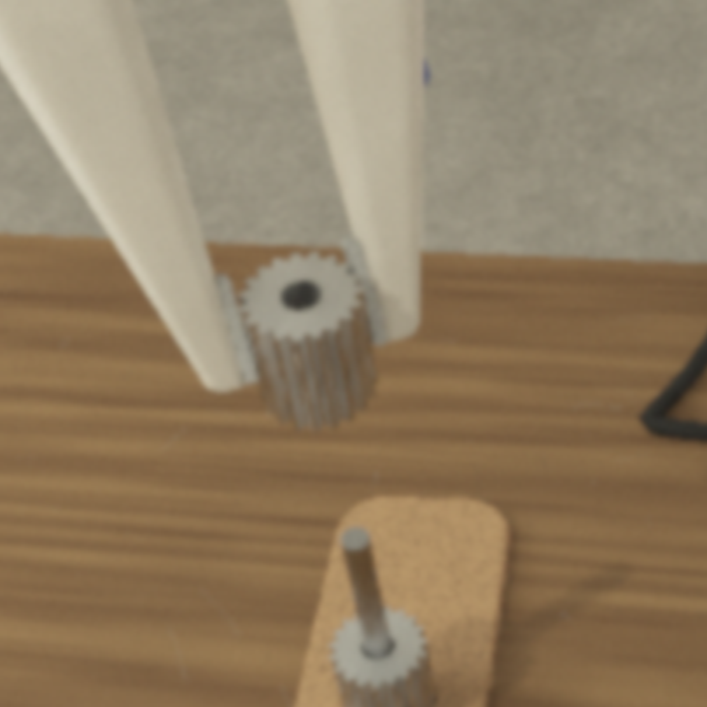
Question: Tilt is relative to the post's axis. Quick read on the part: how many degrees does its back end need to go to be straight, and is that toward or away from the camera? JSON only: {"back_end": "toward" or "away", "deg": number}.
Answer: {"back_end": "away", "deg": 4}
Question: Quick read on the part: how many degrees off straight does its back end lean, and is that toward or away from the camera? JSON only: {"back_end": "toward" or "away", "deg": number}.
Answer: {"back_end": "toward", "deg": 4}
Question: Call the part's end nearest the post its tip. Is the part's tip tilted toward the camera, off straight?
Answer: No.
